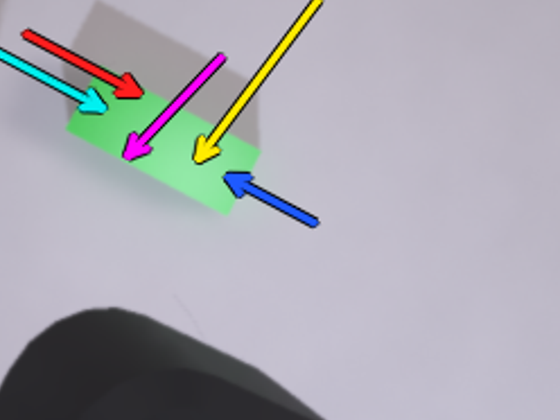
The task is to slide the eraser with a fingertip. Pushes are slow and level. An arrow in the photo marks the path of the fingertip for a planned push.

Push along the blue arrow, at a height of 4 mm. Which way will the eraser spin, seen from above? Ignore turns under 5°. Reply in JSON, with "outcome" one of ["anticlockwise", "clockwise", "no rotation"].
{"outcome": "no rotation"}
